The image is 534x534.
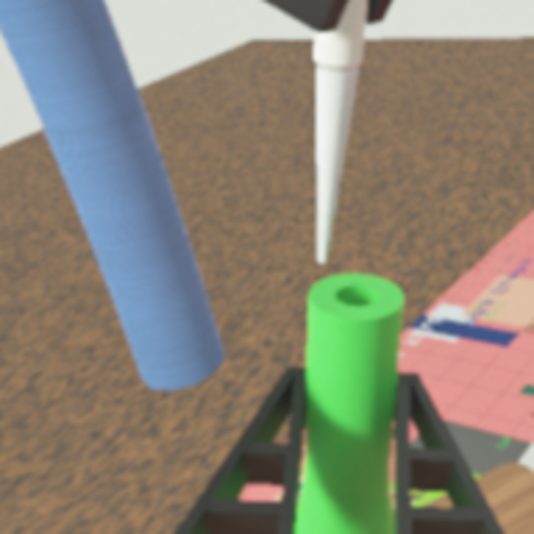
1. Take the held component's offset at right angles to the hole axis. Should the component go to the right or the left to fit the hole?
It should go to the right.
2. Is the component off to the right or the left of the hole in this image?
The left
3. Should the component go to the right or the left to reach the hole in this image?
The right
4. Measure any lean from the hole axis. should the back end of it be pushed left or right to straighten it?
left
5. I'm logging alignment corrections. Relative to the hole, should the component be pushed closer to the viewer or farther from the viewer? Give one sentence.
It should be pushed closer to the viewer.
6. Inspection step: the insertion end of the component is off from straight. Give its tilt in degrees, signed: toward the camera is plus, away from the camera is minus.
2°
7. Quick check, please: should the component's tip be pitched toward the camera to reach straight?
No
